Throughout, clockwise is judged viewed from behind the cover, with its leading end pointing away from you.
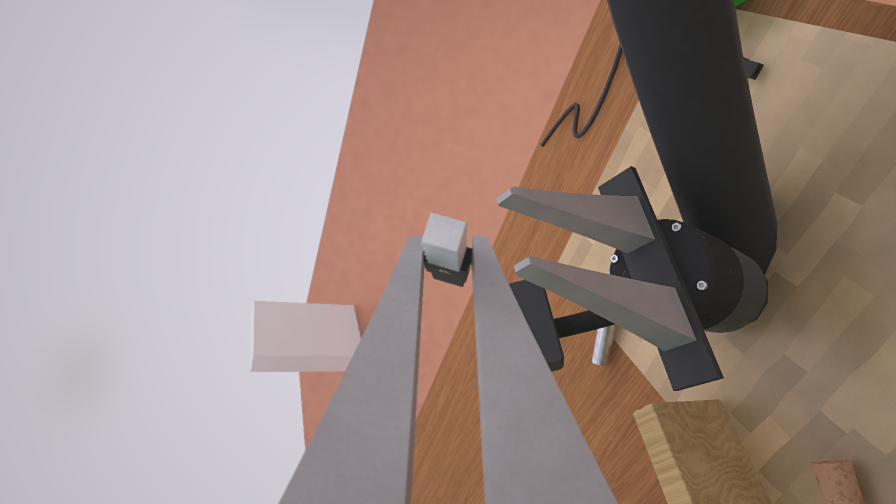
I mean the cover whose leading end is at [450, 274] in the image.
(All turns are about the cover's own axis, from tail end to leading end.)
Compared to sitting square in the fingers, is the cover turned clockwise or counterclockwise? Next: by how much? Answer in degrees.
clockwise, 16.7°

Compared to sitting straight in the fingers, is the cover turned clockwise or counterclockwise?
clockwise
